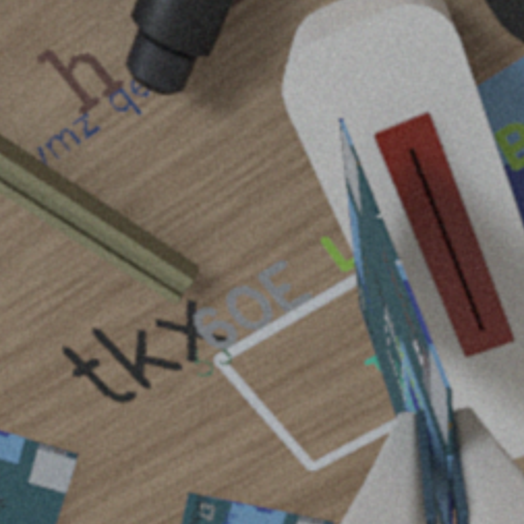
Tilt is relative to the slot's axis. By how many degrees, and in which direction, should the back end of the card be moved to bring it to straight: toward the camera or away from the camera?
13°, toward the camera
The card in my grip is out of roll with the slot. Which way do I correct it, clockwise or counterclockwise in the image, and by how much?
Counterclockwise, by 17°.
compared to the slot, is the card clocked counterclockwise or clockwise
clockwise
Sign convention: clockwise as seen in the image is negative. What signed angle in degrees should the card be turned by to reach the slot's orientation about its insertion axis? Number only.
17
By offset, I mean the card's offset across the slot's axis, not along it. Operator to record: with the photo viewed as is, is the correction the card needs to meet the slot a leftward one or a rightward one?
Rightward
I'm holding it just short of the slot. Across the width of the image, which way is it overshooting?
To the left.
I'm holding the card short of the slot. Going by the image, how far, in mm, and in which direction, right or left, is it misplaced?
23.4 mm, left
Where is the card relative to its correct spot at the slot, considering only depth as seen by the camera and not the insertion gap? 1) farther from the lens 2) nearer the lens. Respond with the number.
2
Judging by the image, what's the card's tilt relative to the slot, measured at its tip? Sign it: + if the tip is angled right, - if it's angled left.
-11°
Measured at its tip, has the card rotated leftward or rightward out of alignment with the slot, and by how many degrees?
Leftward, 11°
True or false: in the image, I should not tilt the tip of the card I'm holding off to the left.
True
